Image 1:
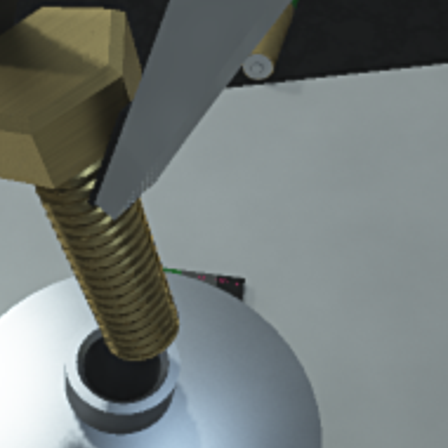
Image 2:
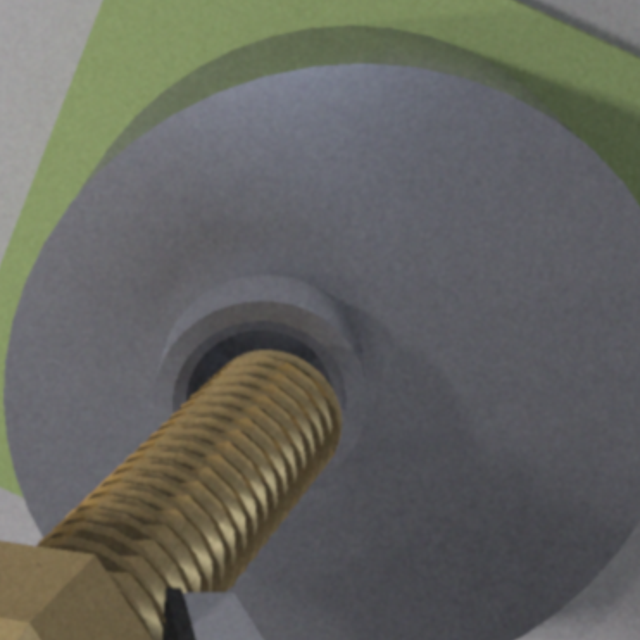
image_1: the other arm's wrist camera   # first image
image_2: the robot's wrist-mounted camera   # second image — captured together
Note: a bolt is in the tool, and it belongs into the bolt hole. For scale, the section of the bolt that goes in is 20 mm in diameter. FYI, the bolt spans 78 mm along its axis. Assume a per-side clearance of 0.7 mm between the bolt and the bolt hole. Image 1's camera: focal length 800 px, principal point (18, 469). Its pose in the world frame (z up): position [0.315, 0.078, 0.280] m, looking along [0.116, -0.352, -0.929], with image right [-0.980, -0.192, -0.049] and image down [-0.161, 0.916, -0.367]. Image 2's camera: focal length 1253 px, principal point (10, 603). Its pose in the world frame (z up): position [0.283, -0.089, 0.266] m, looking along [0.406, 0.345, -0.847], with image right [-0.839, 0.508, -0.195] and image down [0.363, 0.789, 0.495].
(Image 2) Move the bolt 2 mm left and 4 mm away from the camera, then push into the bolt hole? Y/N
No. Tilt the bolt's back end 20° right and 5° toward the camera, pivoting on its tip. Then make that move, and push it straight in.
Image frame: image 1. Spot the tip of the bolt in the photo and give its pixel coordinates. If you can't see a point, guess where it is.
(142, 331)
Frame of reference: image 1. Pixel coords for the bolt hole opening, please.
(122, 362)
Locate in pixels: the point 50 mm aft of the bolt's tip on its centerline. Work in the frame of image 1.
(83, 180)
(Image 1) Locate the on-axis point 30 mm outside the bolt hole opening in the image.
(131, 299)
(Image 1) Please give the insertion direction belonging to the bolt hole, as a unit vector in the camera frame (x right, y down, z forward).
[0.05, 0.37, 0.93]
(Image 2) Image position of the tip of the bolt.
(275, 415)
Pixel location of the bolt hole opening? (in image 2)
(258, 404)
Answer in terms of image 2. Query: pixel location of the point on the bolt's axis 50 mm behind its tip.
(103, 603)
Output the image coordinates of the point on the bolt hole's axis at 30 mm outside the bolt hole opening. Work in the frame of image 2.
(251, 489)
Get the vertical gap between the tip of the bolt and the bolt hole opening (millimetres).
14 mm
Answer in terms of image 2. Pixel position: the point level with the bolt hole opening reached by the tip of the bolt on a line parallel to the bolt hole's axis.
(276, 380)
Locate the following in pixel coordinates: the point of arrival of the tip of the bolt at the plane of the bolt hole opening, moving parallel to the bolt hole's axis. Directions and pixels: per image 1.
(138, 357)
